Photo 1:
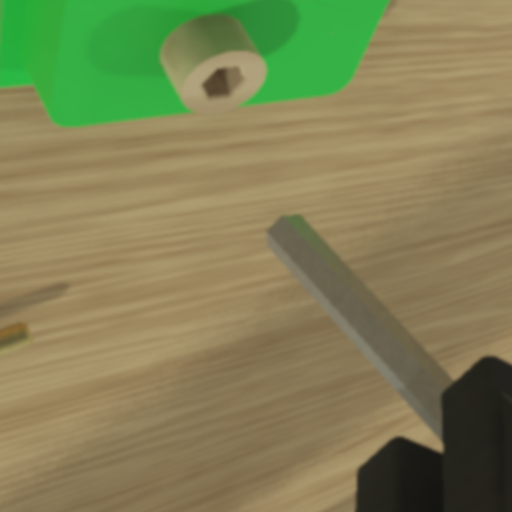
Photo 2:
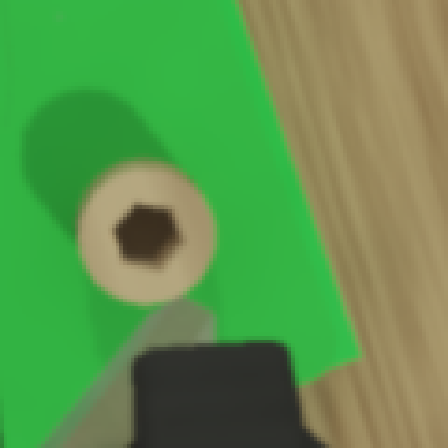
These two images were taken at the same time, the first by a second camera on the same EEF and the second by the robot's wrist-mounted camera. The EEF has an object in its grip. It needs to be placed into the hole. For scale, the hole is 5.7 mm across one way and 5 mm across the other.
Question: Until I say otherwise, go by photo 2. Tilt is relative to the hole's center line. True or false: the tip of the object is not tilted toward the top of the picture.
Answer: True
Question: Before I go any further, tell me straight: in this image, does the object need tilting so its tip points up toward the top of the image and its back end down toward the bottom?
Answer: Yes
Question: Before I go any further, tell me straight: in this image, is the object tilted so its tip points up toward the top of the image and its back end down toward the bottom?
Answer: No
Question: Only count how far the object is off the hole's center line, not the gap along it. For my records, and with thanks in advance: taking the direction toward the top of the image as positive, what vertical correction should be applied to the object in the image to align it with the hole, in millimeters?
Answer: +2.9 mm
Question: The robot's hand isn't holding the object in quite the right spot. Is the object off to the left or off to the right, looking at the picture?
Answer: It's off to the right.
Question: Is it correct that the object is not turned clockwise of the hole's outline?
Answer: No
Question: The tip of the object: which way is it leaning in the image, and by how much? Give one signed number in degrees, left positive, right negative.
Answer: -12°
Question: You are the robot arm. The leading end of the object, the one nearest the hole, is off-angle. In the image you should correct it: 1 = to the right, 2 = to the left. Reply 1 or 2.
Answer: 2
